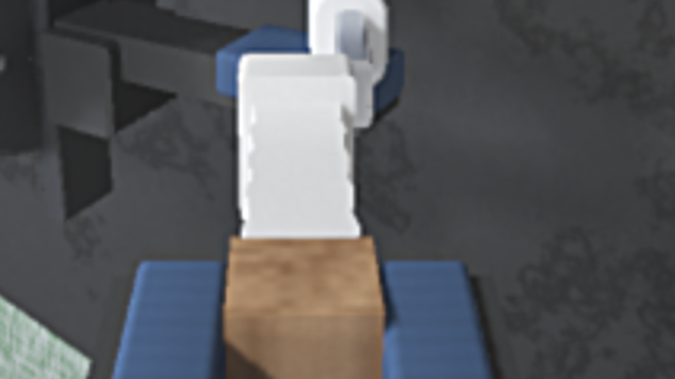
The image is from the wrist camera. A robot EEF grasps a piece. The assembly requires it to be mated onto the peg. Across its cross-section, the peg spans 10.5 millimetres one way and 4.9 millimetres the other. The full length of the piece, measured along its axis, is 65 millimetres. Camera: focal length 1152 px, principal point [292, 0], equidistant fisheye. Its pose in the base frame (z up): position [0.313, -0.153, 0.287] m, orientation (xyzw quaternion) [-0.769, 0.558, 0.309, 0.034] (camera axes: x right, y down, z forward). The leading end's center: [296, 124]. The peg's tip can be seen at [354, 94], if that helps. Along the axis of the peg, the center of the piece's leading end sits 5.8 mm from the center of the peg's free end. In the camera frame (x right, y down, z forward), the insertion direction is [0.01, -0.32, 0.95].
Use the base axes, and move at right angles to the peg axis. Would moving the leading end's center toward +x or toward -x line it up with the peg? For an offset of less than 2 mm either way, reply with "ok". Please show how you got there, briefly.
Move to the right ≈ 8.4 mm, along [0.24, -0.83, -0.51]
Move away from the viewer ≈ -1.5 mm, along [-0.96, -0.27, -0.01]
x: 8.4 × 0.24 + -1.5 × -0.96 = 3.5 mm
=> +x
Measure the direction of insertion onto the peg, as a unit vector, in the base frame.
[-0.13, 0.49, -0.86]
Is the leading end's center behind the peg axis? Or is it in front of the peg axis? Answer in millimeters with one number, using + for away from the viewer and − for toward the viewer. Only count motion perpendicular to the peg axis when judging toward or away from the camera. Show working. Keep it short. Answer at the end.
Leading end at [296, 124], peg at [354, 94]
Gap along the axis ≈ 5.8 mm
Pushed straight on, it lands at [296, 107]
Its miss has a component of 9.9 px away from the viewer
Scale that way ≈ 6.45 px/mm
Offset = 9.9 / 6.45 = 1.5 mm
=> 1.5
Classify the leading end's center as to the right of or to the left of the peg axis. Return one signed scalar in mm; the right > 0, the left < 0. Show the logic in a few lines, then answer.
Leading end at [296, 124], peg at [354, 94]
Gap along the axis ≈ 5.8 mm
Pushed straight on, it lands at [296, 107]
Its miss has a component of 59.3 px to the left
Scale that way ≈ 7.05 px/mm
Offset = 59.3 / 7.05 = 8.4 mm
=> -8.4
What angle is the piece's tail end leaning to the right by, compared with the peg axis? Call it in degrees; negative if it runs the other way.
1
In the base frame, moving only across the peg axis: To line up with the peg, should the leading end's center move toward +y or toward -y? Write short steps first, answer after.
Move to the right ≈ 8.4 mm, along [0.24, -0.83, -0.51]
Move away from the viewer ≈ -1.5 mm, along [-0.96, -0.27, -0.01]
y: 8.4 × -0.83 + -1.5 × -0.27 = -6.6 mm
=> -y
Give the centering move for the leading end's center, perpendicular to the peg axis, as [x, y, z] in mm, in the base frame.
[3.5, -6.5, -4.3]
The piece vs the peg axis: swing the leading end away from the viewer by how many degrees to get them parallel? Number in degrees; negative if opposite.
-4
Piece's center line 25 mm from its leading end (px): [298, 200]
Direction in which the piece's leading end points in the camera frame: [-0.01, -0.25, 0.97]
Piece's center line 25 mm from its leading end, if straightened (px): [294, 213]
